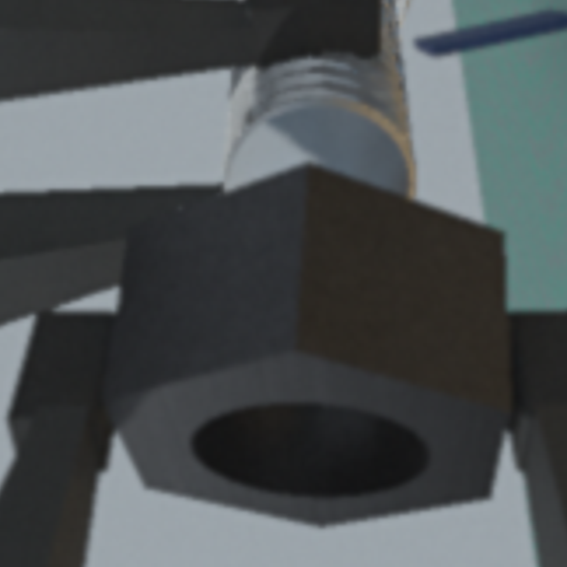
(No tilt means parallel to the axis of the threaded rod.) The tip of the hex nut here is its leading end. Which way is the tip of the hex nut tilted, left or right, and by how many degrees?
Right, 4 degrees
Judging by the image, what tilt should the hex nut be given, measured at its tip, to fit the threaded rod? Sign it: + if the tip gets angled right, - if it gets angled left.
-4°
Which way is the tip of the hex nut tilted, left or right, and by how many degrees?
Right, 4 degrees
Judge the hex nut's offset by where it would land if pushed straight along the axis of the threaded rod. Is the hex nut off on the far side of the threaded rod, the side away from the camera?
Yes
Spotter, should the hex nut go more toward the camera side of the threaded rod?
Yes
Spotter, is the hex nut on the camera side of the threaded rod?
No
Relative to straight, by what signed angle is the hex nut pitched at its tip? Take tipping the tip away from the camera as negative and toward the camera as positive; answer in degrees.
+21°
